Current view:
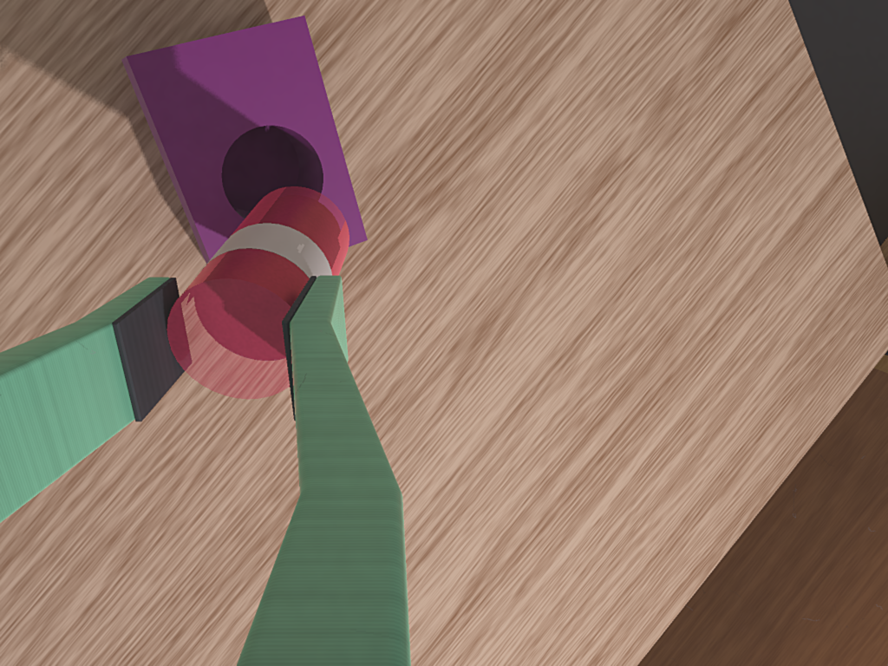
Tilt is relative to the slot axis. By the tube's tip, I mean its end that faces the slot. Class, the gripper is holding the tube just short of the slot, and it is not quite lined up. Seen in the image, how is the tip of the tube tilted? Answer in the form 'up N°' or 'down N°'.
up 7°

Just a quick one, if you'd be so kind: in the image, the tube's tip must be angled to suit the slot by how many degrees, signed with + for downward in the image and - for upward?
+7°

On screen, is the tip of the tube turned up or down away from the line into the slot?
up

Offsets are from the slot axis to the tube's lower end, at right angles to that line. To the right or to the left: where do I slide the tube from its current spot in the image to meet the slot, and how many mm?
To the left, 4 mm

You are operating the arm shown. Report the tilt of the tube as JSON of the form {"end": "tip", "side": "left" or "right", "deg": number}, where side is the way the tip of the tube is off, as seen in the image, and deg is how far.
{"end": "tip", "side": "right", "deg": 27}

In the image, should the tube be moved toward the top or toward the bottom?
Top

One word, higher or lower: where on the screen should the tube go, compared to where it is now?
higher

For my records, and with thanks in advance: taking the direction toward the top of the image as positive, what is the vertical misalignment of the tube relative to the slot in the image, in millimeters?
-14 mm
